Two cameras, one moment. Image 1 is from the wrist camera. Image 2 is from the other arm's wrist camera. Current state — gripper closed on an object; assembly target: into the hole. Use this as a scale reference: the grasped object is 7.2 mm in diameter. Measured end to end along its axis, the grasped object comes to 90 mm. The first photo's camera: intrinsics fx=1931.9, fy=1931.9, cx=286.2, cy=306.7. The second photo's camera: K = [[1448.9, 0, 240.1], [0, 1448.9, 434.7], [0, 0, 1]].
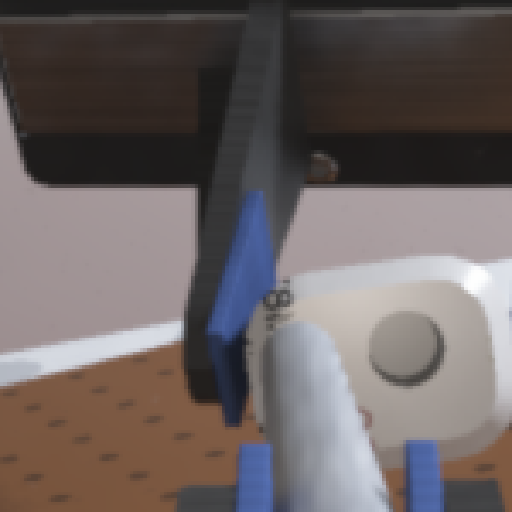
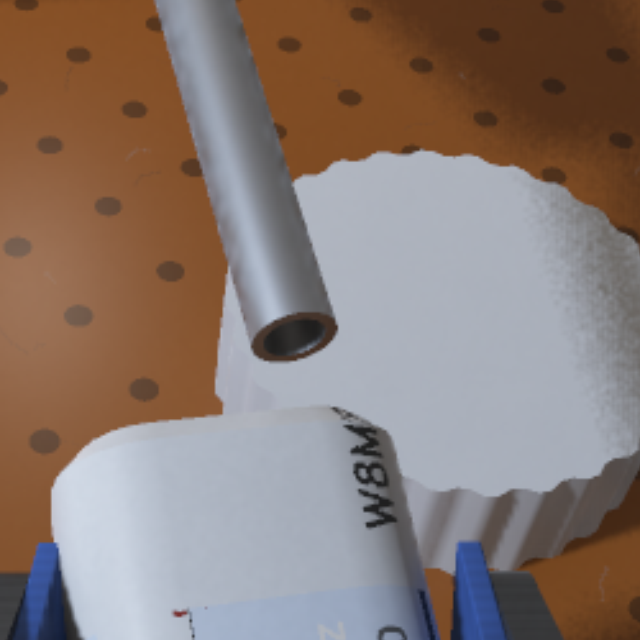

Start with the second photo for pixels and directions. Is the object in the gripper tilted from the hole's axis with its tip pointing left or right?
Right

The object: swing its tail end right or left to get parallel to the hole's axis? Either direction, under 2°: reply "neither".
Right

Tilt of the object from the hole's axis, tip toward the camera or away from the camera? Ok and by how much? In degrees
Toward, 5°

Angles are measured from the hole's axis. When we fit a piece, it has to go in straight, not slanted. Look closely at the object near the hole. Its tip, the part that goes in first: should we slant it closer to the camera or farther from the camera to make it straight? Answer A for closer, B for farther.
B

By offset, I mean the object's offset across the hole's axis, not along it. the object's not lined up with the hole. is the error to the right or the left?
to the right

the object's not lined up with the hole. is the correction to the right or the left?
to the left

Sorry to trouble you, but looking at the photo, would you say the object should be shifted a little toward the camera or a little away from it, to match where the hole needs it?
toward
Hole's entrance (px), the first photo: [406, 348]
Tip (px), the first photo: [299, 359]
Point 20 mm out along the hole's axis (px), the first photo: [413, 358]
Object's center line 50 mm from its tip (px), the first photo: [320, 461]
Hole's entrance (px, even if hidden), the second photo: [185, 453]
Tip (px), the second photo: [294, 337]
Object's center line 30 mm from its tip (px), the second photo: [213, 63]
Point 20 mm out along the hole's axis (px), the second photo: [147, 233]
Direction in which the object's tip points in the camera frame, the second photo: [0.23, 0.85, -0.47]
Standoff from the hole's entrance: 9 mm
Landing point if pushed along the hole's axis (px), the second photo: [315, 435]
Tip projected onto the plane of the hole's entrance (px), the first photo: [301, 355]
